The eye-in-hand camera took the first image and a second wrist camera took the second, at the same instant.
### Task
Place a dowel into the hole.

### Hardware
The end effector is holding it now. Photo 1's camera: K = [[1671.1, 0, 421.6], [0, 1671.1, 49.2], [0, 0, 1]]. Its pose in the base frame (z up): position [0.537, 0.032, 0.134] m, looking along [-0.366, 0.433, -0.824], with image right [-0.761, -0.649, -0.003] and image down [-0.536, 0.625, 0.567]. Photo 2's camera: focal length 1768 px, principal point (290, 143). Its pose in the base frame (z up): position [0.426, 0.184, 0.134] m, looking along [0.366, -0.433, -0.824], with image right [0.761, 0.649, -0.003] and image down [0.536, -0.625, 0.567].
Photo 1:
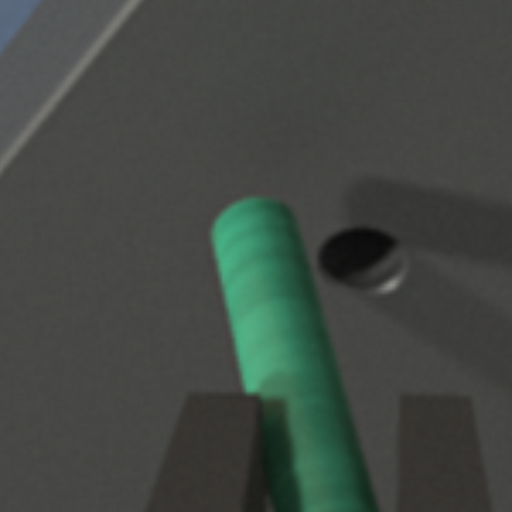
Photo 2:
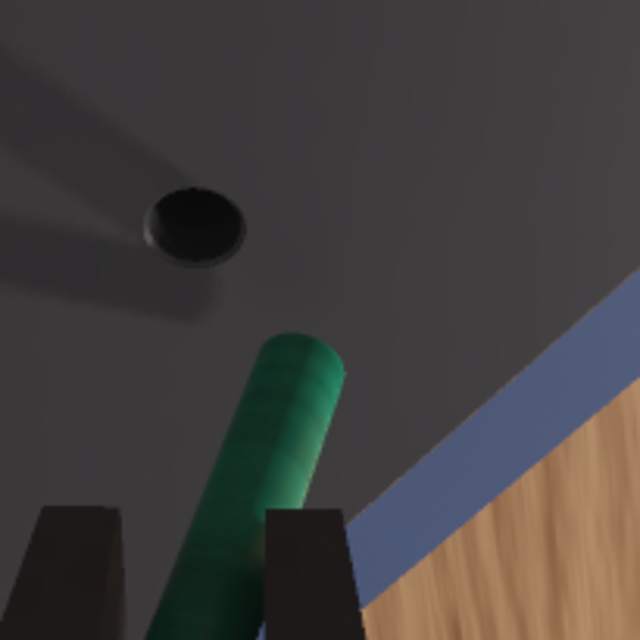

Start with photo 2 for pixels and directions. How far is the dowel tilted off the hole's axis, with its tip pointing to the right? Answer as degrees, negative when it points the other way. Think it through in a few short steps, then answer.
Tip at (300, 367)
20 mm back along its center line: (233, 550)
If it were straight, that would be at (300, 555)
The difference has a component of 67.3 px to the left
At about 14.0 px/mm, that's 67.3 / 14.0 = 4.8 mm
Its rear end leans asin(4.8 / 20) = 14° that way, so its tip points to the right
Answer: 14

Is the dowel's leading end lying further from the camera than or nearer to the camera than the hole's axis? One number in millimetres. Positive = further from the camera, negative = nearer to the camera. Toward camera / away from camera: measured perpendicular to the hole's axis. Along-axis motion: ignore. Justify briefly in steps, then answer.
Photo 2: tip at (300, 367), hole at (194, 228)
Photo 1: tip at (256, 231), hole at (362, 262)
Let g be the gap along the axis, d the offset away from photo 2's camera, and s the offset to the right in photo 2
s ≈ 9.0 mm
In photo 2 it looks 10.5 mm out along the axis: 0.61 g + 0.79 d - 0.04 s = 10.5
In photo 1 it looks -2.1 mm out along the axis: 0.67 g - 0.75 d + 0.01 s = -2.1
Solving: g = 6.5 mm, d = 8.7 mm
Answer: 8.7

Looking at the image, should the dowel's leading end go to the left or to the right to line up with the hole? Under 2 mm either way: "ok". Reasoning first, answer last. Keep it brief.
Tip at (300, 367), hole at (194, 228)
Gap along the axis ≈ 6.4 mm
Pushed straight in, it lands at (300, 315)
Its miss has a component of 109.1 px to the right
Scale that way ≈ 12.18 px/mm
Offset = 109.1 / 12.18 = 9.0 mm
Answer: left
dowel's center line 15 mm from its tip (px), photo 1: (286, 354)
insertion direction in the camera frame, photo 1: [0.00, -0.57, 0.82]
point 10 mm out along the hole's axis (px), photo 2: (188, 308)
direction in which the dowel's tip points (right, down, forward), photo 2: [0.24, -0.56, 0.79]
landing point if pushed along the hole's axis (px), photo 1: (262, 183)
